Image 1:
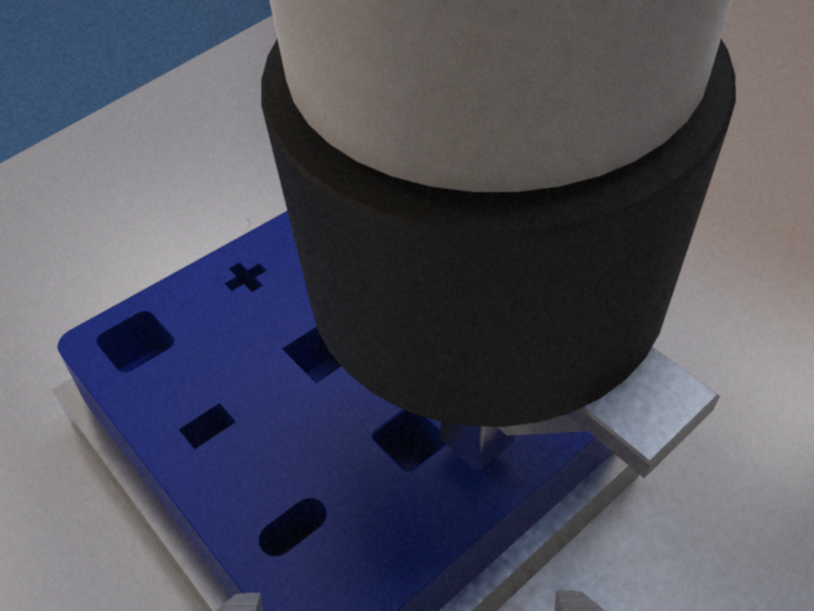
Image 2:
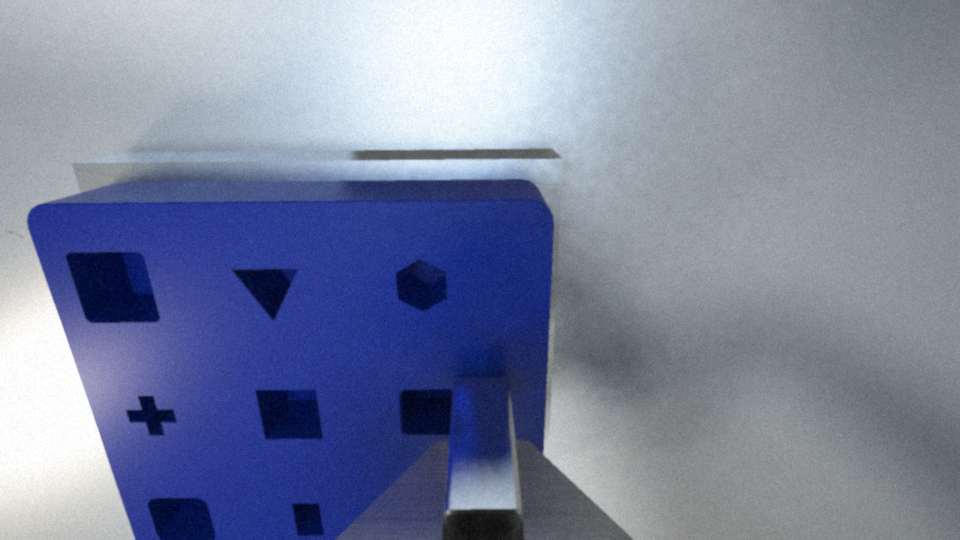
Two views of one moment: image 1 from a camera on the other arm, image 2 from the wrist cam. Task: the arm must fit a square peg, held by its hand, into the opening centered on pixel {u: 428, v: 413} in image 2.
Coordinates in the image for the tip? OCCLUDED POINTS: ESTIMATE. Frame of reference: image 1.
(476, 438)
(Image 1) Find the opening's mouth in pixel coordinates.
(410, 437)
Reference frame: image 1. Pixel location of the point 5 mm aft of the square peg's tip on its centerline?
(477, 429)
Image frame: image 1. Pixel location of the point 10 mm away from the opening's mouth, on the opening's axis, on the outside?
(410, 417)
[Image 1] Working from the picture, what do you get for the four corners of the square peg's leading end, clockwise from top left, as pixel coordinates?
(440, 437), (477, 407), (513, 440), (476, 471)
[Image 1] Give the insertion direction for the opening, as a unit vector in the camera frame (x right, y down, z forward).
[-0.01, 0.65, 0.76]
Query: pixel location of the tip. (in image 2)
(481, 399)
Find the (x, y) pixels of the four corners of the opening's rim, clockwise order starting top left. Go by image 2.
(399, 391), (455, 390), (456, 435), (403, 436)
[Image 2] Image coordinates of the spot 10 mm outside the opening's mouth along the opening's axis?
(425, 437)
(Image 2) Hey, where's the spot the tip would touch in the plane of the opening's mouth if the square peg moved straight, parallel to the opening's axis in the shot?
(481, 384)
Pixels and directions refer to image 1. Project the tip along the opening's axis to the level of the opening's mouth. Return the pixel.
(474, 453)
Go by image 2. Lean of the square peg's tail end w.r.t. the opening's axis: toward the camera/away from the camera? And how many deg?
Away, 2 degrees
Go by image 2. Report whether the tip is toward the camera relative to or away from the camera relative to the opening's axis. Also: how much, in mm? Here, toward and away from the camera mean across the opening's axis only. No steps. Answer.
Toward, 11 mm
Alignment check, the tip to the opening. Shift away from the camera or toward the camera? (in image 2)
Away
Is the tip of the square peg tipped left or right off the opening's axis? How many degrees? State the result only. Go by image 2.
0 degrees
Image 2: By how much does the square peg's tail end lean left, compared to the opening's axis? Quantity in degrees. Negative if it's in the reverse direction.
0
